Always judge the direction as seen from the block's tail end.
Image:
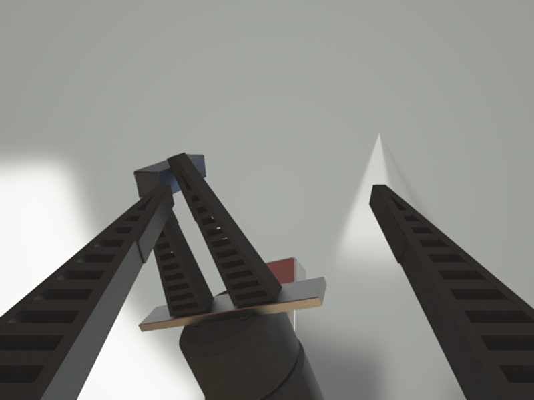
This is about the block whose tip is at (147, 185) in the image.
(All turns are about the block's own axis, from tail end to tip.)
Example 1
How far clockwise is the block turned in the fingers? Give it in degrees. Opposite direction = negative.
-20
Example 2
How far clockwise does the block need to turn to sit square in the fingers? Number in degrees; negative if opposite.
20
